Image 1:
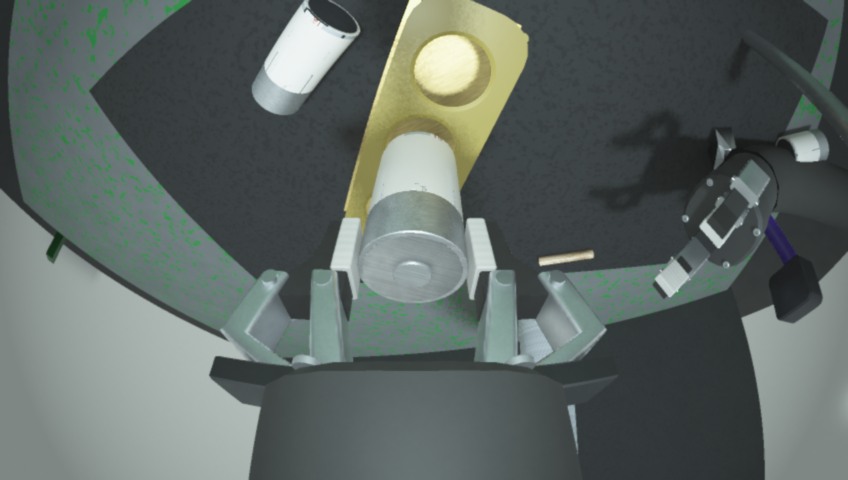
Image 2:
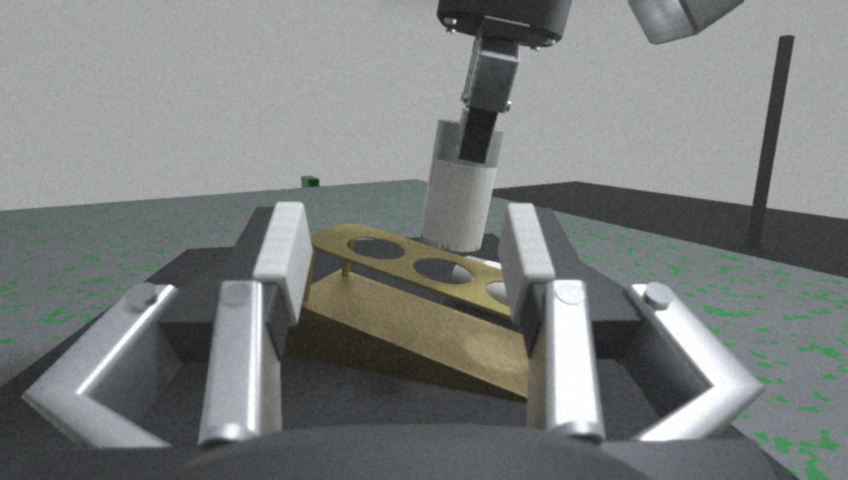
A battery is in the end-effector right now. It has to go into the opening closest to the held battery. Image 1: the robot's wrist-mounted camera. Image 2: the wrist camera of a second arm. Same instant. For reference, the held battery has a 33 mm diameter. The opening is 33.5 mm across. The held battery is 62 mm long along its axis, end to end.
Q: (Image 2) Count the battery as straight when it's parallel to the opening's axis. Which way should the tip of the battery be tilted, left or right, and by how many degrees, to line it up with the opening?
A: Left, 2 degrees

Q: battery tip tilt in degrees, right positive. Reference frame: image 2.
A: 2

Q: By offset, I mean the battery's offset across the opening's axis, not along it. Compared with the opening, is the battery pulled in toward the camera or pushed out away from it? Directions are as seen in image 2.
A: Pushed out

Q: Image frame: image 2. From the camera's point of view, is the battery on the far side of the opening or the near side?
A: The far side

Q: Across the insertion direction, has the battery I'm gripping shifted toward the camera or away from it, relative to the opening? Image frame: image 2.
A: It has shifted away from the camera.

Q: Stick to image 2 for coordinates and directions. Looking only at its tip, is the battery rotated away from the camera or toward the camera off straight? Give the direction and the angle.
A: Toward the camera, 2°
